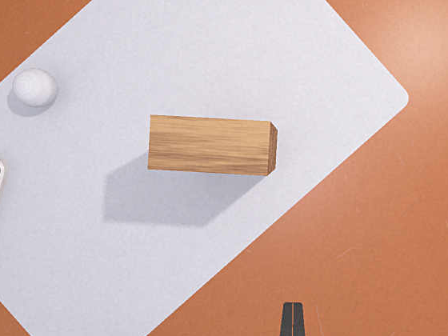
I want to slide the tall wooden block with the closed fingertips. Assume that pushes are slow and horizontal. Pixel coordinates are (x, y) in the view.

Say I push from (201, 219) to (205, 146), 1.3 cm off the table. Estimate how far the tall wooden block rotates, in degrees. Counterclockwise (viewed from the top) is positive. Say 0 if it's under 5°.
-21
